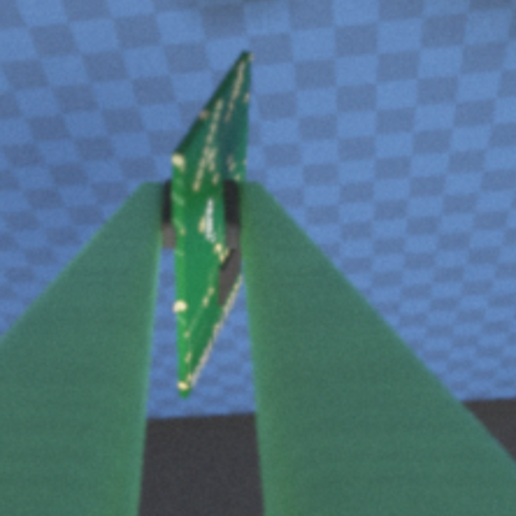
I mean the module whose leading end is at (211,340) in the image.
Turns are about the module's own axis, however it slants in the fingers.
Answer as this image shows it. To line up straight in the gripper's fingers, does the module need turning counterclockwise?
Yes

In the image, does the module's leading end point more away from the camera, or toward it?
Away

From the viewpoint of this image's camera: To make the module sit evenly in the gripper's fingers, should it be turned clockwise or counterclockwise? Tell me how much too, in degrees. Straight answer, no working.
23 degrees counterclockwise

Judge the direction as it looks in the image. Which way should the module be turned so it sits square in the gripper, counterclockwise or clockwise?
Counterclockwise
